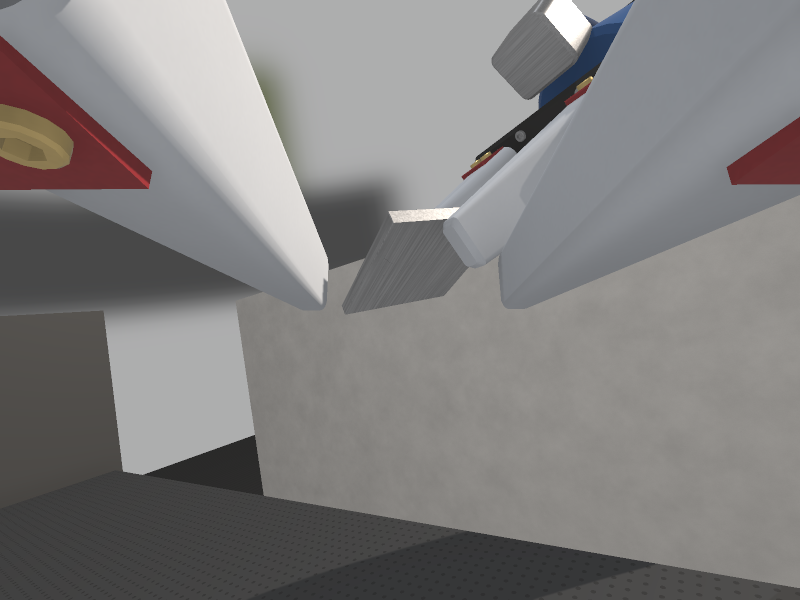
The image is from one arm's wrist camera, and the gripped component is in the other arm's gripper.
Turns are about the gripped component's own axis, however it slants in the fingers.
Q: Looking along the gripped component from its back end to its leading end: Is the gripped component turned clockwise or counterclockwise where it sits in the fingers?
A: Clockwise

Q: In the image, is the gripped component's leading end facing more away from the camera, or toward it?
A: Toward
